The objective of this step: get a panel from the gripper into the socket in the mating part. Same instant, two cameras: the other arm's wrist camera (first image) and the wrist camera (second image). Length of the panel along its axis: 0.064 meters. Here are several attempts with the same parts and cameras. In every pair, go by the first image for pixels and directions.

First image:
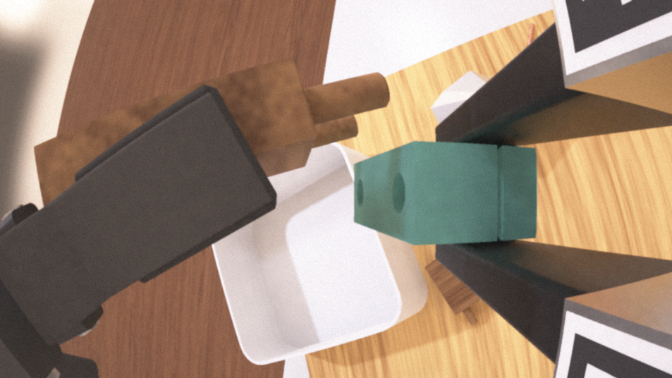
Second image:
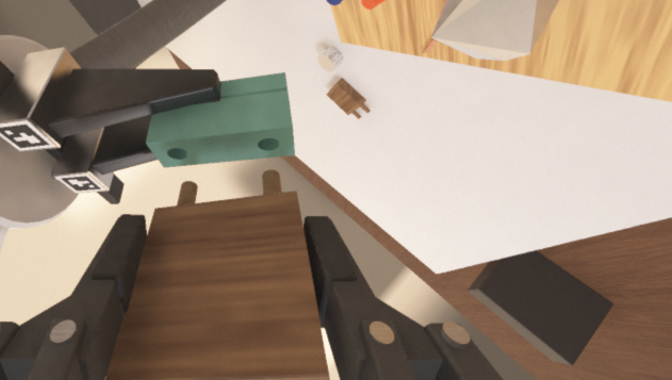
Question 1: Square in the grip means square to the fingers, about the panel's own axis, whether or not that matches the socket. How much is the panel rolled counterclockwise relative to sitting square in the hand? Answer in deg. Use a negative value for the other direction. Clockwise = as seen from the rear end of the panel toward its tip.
13.8
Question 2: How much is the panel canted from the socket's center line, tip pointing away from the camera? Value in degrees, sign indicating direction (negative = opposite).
0.0
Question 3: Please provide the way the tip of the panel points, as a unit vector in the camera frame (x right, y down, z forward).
[0.96, -0.27, 0.11]

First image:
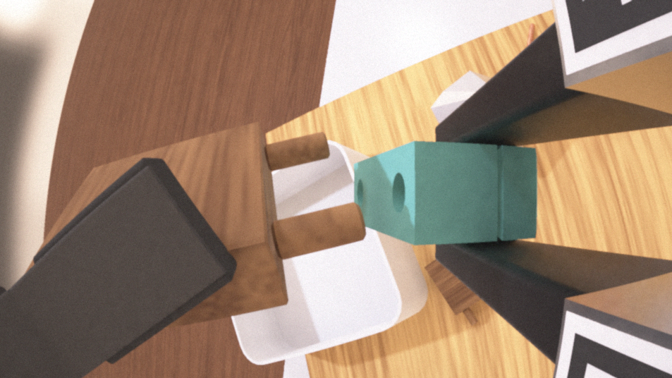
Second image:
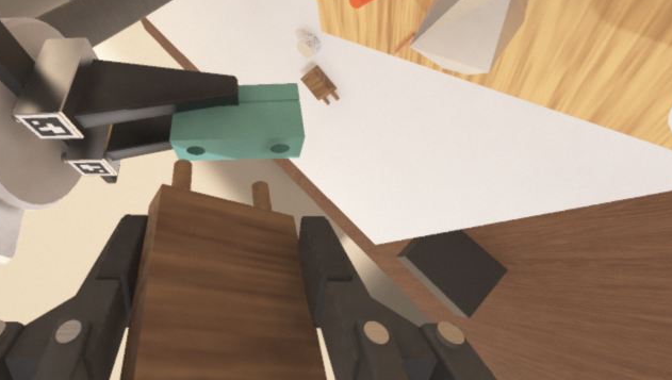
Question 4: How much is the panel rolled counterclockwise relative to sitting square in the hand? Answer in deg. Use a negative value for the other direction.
-26.0
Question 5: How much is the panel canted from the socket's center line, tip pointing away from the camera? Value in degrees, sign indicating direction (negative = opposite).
-3.1
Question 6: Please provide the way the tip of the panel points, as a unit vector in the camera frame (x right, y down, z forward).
[0.97, -0.23, 0.09]

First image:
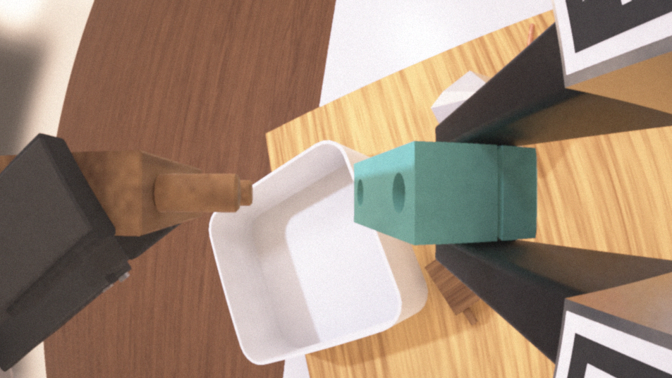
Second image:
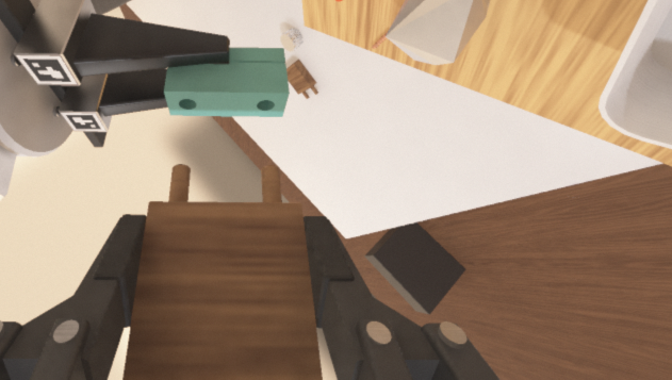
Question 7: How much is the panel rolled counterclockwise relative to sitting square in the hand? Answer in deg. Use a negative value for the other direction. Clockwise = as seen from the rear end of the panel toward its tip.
0.0
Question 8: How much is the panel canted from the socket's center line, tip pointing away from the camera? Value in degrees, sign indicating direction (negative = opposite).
0.0
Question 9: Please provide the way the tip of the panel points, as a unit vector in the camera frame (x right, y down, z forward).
[0.99, 0.00, 0.15]

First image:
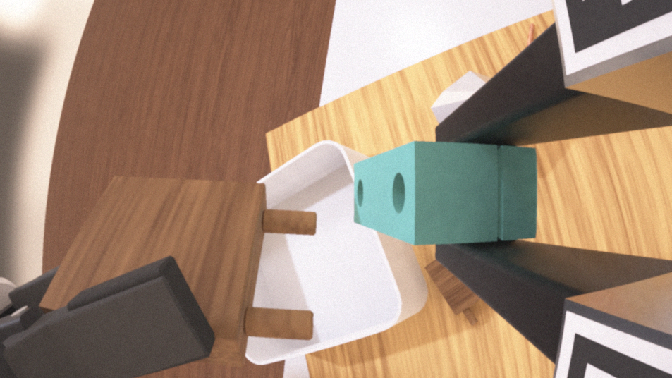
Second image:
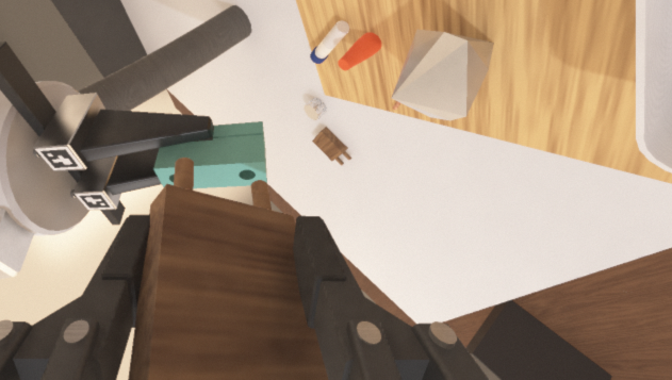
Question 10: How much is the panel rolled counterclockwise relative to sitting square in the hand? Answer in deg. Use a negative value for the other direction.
-29.8
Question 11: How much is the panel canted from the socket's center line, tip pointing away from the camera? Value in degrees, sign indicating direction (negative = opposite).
-5.1
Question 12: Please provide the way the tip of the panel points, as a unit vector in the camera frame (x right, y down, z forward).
[1.00, 0.05, 0.05]
